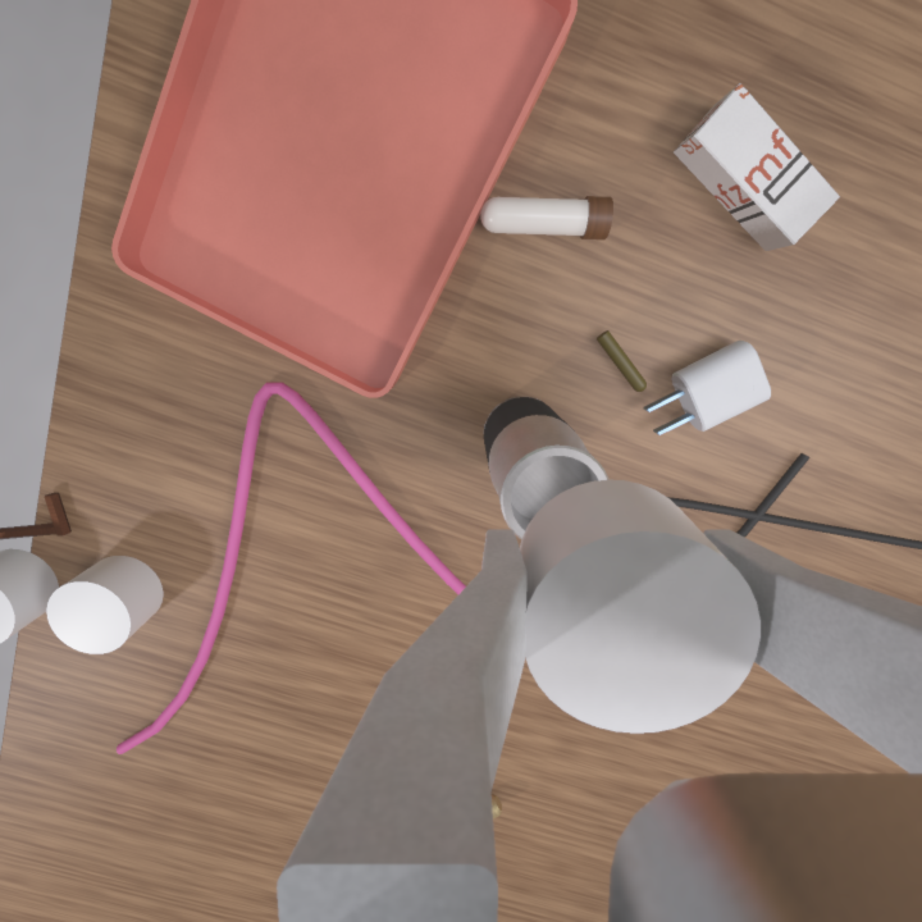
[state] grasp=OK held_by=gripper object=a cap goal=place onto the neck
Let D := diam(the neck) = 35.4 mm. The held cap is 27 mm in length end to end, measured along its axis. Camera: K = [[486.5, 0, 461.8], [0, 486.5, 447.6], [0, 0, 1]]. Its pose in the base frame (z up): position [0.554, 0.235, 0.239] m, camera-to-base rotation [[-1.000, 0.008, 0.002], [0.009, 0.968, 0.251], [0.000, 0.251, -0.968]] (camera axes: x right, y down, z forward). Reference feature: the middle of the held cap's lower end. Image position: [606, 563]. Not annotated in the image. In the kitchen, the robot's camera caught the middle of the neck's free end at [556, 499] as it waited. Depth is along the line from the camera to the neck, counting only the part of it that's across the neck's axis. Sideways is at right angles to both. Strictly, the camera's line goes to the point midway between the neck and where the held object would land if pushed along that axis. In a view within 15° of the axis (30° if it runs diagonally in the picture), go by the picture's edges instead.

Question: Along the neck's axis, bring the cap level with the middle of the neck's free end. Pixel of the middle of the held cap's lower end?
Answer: [566, 496]

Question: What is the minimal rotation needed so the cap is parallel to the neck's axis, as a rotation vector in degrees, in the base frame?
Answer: [0, -5, 0]

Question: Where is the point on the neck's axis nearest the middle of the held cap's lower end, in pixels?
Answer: [592, 566]

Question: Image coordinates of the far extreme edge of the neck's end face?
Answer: [580, 542]

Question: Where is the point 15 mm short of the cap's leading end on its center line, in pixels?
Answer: [622, 599]

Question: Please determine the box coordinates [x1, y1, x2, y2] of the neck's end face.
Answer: [503, 448, 609, 548]

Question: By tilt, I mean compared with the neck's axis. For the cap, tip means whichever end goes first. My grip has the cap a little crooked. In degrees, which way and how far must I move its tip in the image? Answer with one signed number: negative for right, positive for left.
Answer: 4°

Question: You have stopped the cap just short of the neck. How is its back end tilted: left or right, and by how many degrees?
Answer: Left, 4°

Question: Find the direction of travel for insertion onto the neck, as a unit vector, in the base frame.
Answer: [0.00, 0.00, -1.00]

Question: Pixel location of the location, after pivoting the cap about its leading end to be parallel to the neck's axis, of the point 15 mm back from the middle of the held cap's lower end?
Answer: [628, 599]

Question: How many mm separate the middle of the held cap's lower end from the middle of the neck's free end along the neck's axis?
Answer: 44 mm

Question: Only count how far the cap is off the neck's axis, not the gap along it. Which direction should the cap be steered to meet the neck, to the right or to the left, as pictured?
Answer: It should be steered to the left.

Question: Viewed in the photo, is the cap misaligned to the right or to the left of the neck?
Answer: Right

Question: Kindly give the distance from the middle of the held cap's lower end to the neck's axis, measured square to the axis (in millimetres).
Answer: 3
